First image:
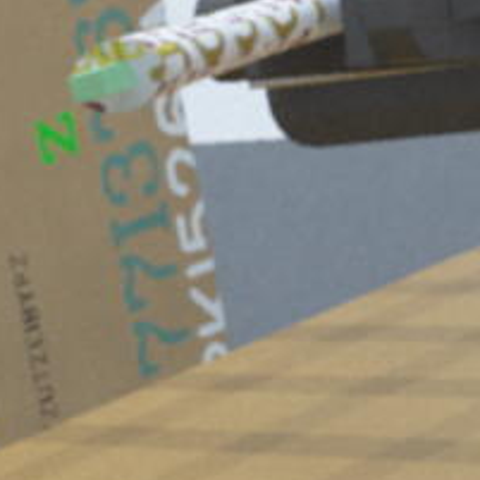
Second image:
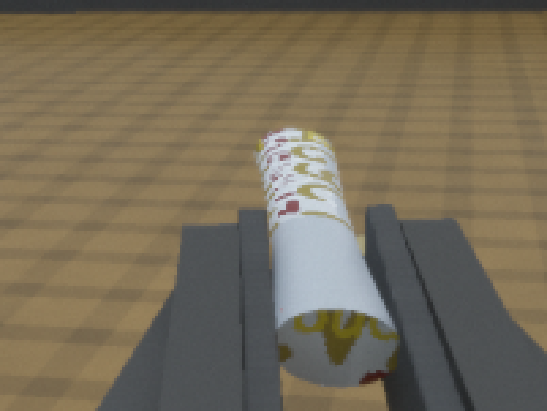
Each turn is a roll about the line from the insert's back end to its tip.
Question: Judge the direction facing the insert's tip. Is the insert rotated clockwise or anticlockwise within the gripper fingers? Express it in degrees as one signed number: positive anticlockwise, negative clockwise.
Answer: +7

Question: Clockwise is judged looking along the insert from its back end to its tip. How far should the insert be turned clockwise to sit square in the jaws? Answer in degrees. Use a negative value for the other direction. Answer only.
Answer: -7
